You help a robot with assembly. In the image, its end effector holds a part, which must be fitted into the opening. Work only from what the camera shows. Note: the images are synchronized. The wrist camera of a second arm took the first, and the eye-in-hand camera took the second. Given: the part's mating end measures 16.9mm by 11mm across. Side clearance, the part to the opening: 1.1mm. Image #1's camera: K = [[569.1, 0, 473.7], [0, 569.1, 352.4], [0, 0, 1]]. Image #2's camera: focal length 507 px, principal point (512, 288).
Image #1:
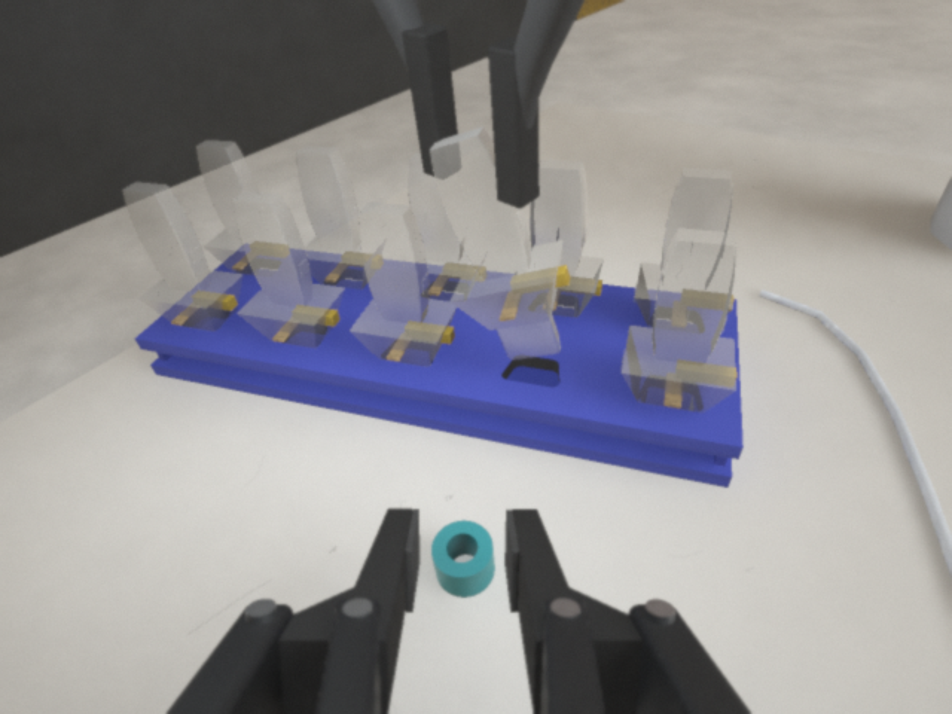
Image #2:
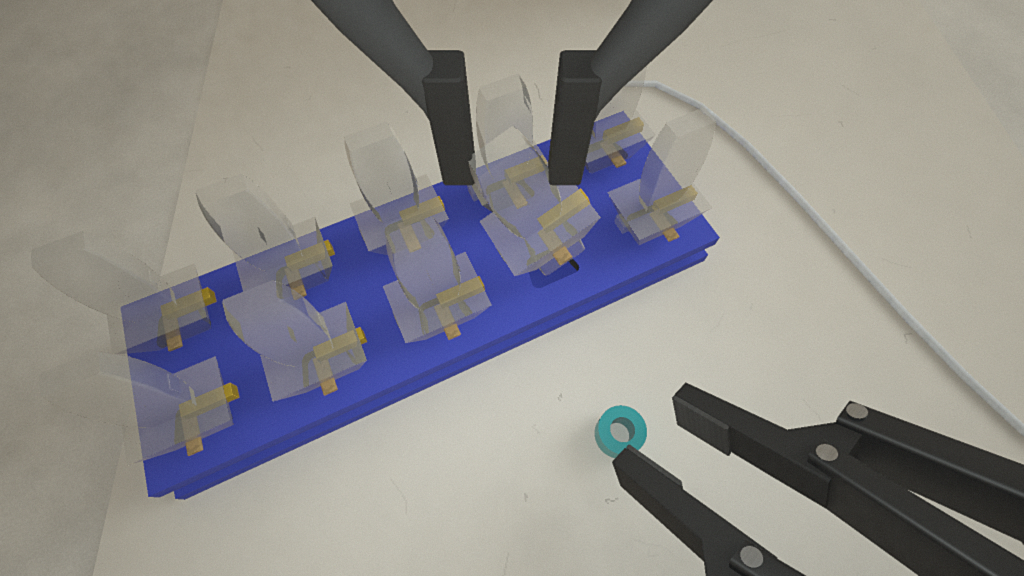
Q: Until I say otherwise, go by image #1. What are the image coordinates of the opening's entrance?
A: (533, 370)

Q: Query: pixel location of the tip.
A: (536, 346)

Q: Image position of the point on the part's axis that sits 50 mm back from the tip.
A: (480, 200)

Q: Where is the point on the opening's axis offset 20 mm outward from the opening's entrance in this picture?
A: (533, 321)

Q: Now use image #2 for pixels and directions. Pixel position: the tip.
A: (557, 251)

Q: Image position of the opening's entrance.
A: (550, 265)

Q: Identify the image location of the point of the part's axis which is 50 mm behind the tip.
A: (516, 185)

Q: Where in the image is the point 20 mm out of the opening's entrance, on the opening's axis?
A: (553, 238)

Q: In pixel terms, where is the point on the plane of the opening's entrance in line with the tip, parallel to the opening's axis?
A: (555, 267)

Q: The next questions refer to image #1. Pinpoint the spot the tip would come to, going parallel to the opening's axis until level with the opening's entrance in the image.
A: (536, 373)

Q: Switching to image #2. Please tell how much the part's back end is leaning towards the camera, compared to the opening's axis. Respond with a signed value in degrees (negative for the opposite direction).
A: 10

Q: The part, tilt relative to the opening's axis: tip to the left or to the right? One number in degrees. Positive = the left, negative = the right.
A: -15

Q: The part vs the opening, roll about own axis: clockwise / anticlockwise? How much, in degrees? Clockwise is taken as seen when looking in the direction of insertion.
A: anticlockwise, 4°

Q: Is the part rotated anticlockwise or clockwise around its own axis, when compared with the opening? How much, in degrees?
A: anticlockwise, 4°

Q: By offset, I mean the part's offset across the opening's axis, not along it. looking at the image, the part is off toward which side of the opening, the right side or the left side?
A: the right side

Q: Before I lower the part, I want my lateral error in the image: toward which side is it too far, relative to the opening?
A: The right.
